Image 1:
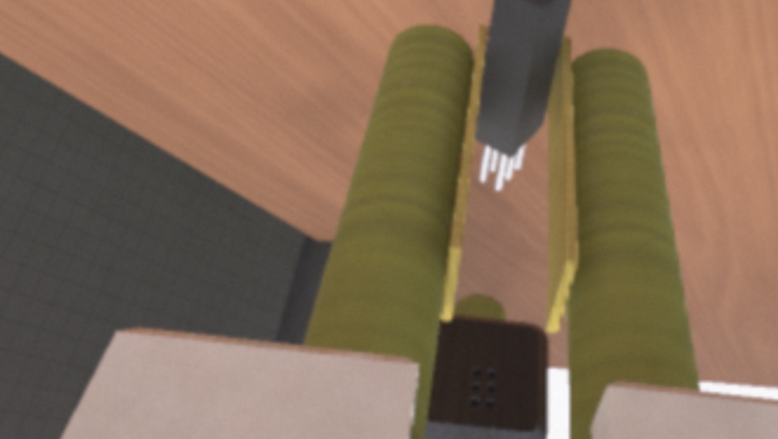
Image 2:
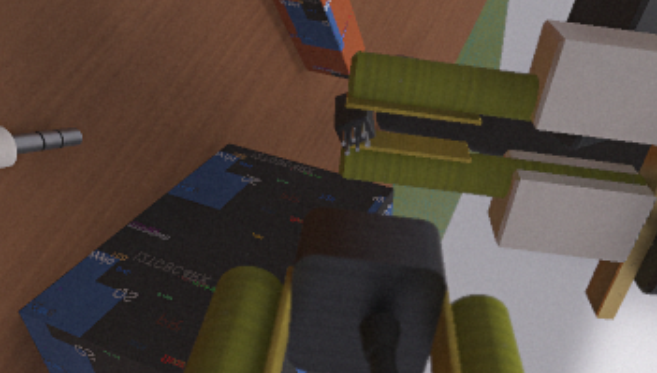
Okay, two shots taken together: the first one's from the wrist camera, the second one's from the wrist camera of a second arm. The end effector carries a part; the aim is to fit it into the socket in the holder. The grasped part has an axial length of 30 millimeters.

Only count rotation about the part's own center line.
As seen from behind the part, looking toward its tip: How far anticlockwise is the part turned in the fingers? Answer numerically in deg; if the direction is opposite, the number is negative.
-28.7
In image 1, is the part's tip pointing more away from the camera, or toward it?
away
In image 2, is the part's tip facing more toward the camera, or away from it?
toward
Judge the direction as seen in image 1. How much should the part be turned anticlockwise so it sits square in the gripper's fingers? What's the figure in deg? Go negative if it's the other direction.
28.7
